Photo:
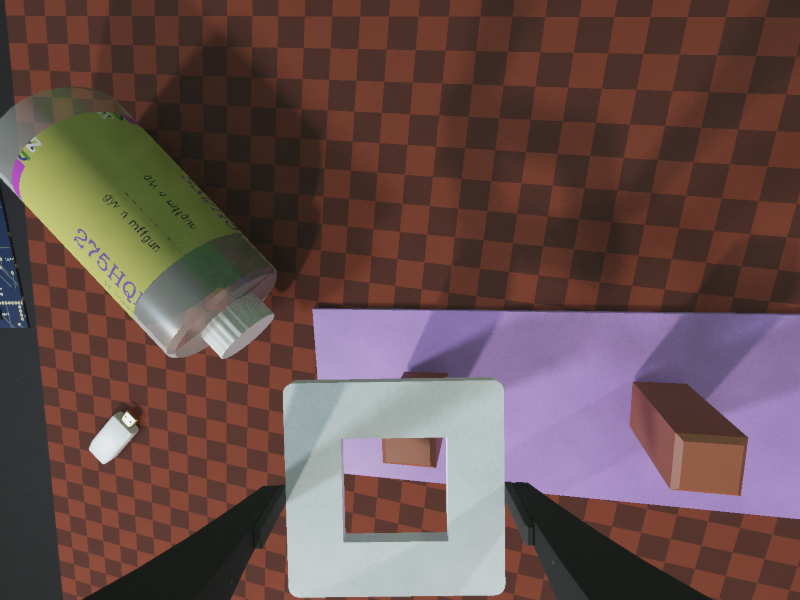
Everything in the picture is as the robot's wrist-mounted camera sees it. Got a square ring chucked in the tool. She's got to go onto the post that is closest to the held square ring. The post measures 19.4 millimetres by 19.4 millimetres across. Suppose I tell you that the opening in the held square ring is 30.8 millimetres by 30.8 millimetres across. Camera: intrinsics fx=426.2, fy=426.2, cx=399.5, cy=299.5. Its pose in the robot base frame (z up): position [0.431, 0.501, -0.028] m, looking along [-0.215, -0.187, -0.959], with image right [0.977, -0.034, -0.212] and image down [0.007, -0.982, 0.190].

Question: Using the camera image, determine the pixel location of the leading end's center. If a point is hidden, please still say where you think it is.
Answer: [395, 483]
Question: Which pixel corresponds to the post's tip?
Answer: [407, 443]
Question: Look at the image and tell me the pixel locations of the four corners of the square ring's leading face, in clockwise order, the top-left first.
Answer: [286, 380], [500, 376], [501, 584], [292, 586]
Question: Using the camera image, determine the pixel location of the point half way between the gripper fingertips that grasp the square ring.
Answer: [395, 491]
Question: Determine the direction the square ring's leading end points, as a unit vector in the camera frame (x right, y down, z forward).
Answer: [0.01, -0.04, 1.00]
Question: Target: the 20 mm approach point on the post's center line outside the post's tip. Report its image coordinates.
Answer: [394, 476]
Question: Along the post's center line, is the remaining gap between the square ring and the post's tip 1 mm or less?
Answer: no
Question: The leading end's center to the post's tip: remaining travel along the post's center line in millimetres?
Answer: 21.2 mm
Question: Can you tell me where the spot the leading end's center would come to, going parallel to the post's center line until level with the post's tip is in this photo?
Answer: [408, 446]
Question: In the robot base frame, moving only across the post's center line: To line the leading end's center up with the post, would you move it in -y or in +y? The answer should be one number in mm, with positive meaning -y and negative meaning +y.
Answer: -1.3
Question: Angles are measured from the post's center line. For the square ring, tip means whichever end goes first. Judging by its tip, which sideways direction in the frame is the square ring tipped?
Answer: Left
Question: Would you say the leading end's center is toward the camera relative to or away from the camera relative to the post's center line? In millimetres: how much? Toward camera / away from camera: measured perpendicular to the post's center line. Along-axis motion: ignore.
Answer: away, 1.0 mm
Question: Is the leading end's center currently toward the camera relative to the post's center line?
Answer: no
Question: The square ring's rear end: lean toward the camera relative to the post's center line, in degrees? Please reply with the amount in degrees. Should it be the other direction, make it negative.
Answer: 12.1
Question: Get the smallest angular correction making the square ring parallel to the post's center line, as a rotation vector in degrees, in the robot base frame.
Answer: [8, -12, 0]
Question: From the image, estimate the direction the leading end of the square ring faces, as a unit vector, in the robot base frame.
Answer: [-0.21, -0.14, -0.97]
